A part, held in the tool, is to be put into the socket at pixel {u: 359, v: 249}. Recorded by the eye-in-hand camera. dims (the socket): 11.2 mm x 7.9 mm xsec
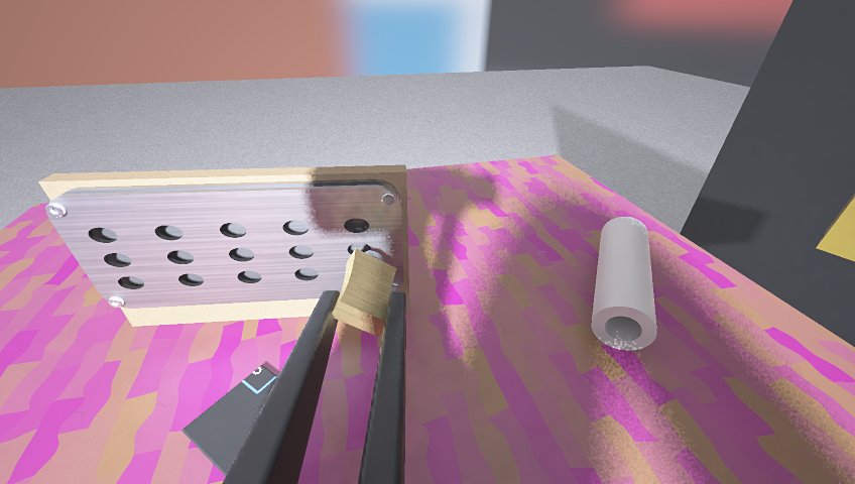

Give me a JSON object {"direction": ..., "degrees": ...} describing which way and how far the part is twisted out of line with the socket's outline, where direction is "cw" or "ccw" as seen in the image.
{"direction": "cw", "degrees": 31.9}
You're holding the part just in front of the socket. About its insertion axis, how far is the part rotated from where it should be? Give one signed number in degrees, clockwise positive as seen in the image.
+31.9°
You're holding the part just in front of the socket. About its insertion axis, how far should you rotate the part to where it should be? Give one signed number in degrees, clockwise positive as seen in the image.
-31.9°
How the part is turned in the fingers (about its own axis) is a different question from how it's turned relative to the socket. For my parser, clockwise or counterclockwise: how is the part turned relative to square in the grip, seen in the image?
clockwise
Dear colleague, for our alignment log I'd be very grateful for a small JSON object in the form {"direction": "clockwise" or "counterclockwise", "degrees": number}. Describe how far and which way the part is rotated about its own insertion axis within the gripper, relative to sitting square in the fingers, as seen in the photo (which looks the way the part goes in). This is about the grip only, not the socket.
{"direction": "clockwise", "degrees": 31.9}
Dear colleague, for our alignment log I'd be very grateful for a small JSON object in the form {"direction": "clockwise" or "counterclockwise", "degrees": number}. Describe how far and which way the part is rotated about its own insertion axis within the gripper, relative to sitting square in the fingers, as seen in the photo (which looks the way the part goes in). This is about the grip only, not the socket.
{"direction": "clockwise", "degrees": 31.9}
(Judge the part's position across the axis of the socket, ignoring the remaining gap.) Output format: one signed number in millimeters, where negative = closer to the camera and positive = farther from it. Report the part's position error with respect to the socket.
-2.4
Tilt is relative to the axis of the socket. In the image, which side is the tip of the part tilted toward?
Right
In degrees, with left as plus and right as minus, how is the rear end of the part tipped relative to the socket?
+5.8°
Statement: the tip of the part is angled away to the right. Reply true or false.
true
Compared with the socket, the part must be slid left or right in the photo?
Left
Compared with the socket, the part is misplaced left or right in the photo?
Right
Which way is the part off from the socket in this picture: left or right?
right
